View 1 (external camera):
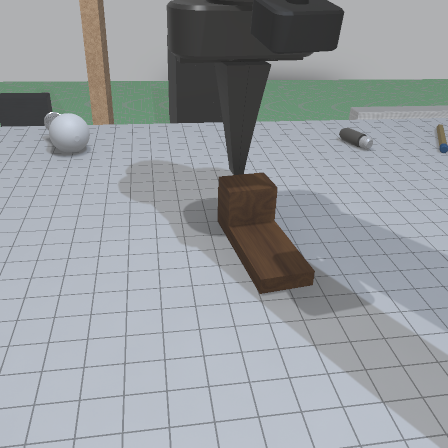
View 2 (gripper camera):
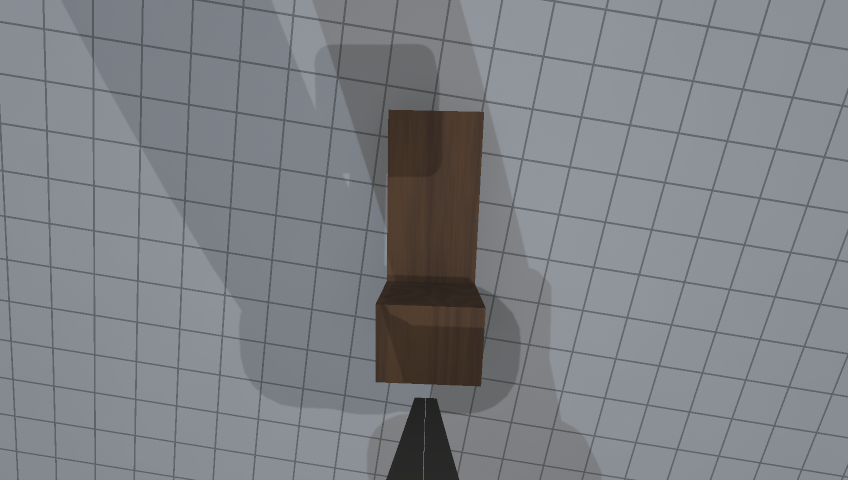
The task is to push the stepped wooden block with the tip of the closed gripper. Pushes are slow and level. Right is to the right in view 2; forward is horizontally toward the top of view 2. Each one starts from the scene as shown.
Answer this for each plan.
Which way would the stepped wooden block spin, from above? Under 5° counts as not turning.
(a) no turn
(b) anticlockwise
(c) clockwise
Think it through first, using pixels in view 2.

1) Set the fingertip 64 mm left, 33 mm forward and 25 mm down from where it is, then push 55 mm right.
Center of mass: [431, 271]
Path: [296, 314] to [408, 315]
Looking along the push, its line passes 23 mm right of the center of mass.
Pushing on the right turns it counterclockwise.
Answer: b

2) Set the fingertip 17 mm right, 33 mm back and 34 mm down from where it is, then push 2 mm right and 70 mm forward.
Center of mass: [431, 271]
Path: [456, 423] to [462, 301]
Looking along the push, its line passes 17 mm right of the center of mass.
Pushing on the right turns it counterclockwise.
Answer: b

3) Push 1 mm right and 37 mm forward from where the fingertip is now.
Center of mass: [431, 271]
Path: [425, 410] to [427, 328]
Looking along the push, its line passes 1 mm left of the center of mass.
That leaves almost no lever to turn it.
Answer: a

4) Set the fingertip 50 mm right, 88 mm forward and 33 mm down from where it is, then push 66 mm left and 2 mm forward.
Center of mass: [431, 271]
Path: [529, 201] to [392, 197]
Looking along the push, its line passes 33 mm right of the center of mass.
Pushing on the right turns it counterclockwise.
Answer: b

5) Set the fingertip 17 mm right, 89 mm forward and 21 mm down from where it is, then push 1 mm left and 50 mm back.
Center of mass: [431, 271]
Path: [465, 199] to [460, 306]
Looking along the push, its line passes 14 mm left of the center of mass.
Pushing on the left turns it clockwise.
Answer: c

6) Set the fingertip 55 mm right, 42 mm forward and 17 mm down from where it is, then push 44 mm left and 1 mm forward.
Center of mass: [431, 271]
Path: [545, 304] to [448, 302]
Looking along the push, its line passes 13 mm left of the center of mass.
Pushing on the left turns it clockwise.
Answer: c
